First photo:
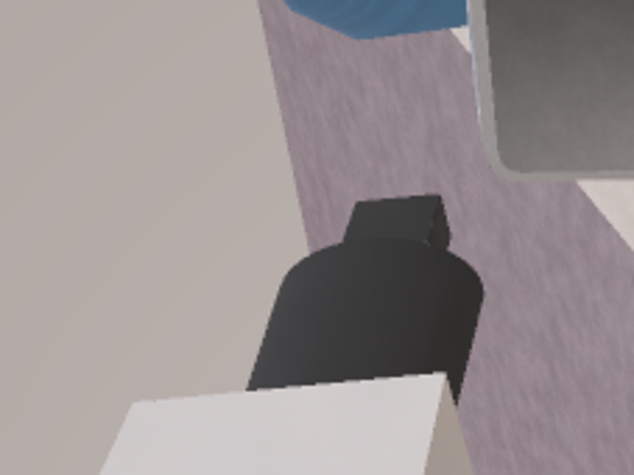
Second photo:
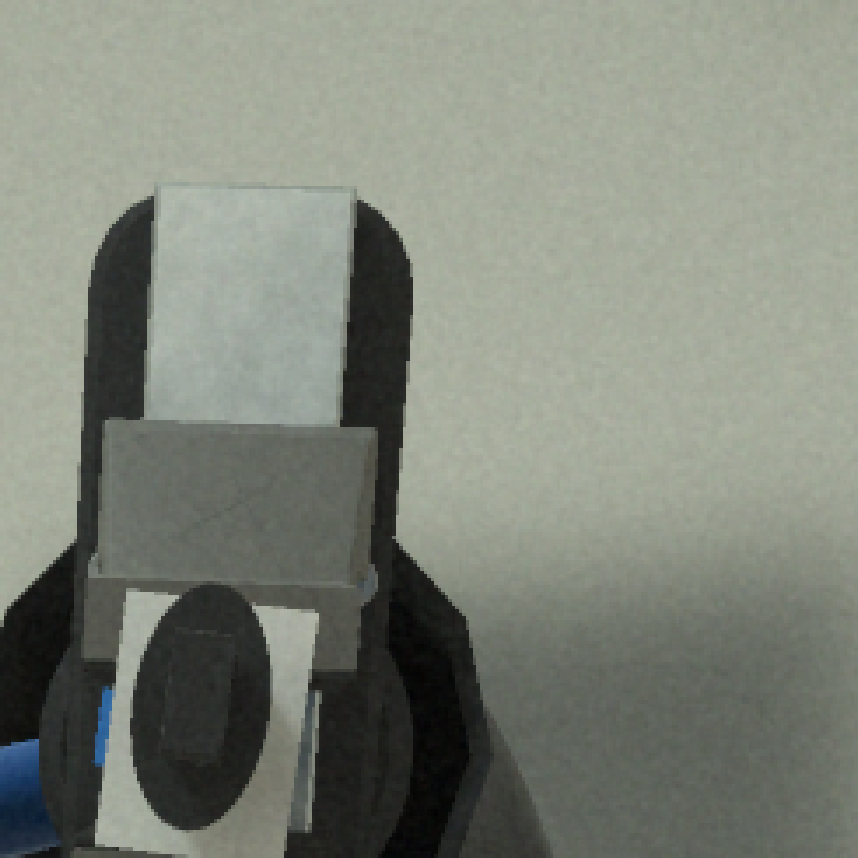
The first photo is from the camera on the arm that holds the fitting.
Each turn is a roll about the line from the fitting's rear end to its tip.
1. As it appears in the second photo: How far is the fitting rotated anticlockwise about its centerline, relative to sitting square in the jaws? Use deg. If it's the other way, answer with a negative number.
-4
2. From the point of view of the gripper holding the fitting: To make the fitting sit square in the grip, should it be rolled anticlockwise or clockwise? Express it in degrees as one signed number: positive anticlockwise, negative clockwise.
-4
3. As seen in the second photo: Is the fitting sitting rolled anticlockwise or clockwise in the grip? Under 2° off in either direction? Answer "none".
clockwise
